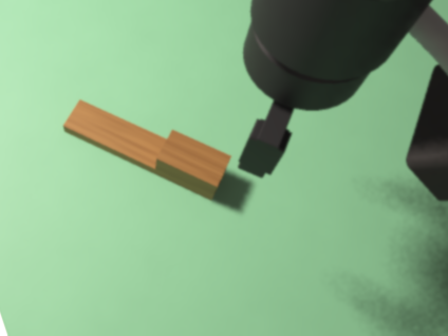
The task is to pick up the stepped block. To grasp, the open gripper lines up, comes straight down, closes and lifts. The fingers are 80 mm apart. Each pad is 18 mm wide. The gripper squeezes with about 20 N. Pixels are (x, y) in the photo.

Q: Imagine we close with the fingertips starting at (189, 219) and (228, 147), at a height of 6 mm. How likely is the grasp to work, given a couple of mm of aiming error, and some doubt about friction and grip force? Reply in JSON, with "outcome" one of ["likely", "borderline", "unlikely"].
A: {"outcome": "likely"}
